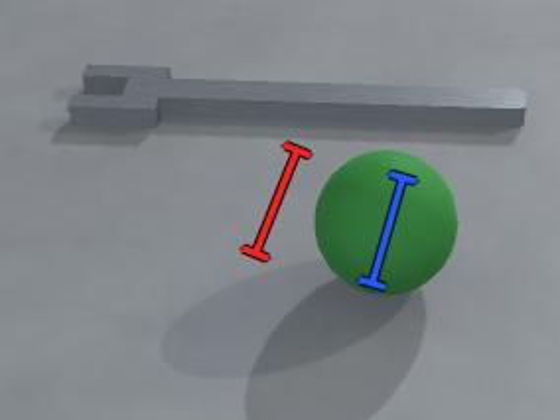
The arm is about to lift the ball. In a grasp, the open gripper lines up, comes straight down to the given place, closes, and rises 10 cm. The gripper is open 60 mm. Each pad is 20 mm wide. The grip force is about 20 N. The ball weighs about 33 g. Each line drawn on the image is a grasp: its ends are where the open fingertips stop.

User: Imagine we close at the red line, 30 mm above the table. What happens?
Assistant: The fingers miss it, and close on air.
